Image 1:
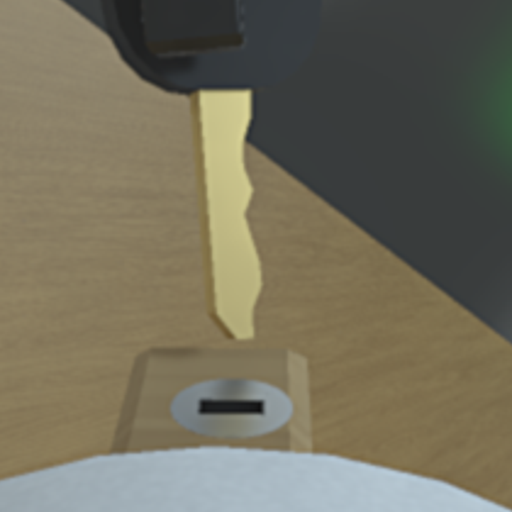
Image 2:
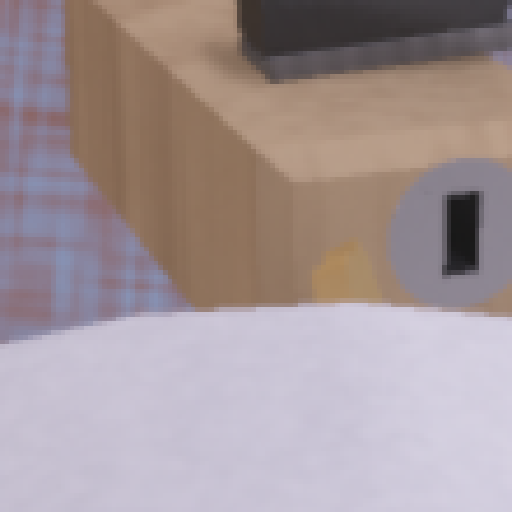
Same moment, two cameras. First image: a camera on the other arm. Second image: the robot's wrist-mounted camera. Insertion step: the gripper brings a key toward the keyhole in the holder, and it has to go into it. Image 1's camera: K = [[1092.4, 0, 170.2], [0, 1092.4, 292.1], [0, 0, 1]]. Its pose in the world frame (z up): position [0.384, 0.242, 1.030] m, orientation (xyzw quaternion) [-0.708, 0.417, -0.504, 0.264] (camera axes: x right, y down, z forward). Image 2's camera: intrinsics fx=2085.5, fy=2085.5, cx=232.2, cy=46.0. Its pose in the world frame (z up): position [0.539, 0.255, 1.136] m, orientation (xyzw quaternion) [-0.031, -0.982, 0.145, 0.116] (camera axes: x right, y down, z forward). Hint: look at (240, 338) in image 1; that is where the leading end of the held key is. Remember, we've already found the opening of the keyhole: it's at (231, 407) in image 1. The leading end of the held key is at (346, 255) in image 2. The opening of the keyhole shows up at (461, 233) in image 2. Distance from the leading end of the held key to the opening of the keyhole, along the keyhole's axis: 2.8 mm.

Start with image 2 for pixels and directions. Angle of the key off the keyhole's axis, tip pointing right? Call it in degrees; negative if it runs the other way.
21
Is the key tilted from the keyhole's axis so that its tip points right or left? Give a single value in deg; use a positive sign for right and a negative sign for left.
21
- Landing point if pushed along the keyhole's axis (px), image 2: (333, 243)
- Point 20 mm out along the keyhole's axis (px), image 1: (230, 219)
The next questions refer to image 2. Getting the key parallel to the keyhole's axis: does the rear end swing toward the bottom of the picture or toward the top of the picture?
Up
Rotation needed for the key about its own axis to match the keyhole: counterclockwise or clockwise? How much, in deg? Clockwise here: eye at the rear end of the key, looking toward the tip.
Clockwise, 28 deg
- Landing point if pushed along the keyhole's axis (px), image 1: (240, 360)
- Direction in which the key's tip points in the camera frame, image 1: [0.08, 1.00, 0.02]
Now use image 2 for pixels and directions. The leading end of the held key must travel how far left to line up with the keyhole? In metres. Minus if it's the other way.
-0.011
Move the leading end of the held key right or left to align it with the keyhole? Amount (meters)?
Right, 0.011 m
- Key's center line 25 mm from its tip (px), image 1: (222, 108)
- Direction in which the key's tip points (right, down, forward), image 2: [0.06, -0.34, 0.94]
